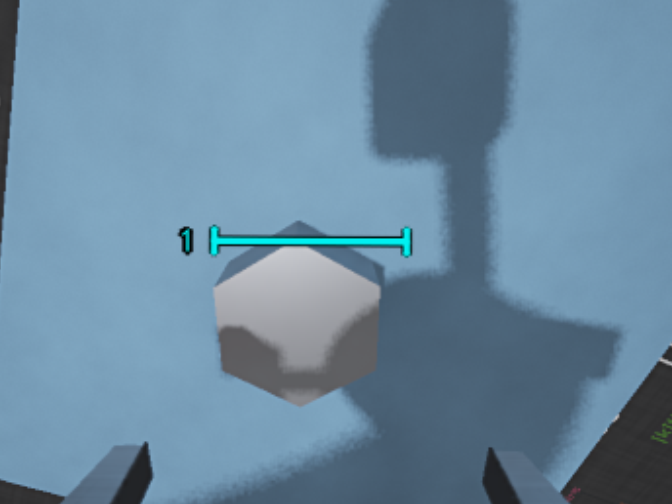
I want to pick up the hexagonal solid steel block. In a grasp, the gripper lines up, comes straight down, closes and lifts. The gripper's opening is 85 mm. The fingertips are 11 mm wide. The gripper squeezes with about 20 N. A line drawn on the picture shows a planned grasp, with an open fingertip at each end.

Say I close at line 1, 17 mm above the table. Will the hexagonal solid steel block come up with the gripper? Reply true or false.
false
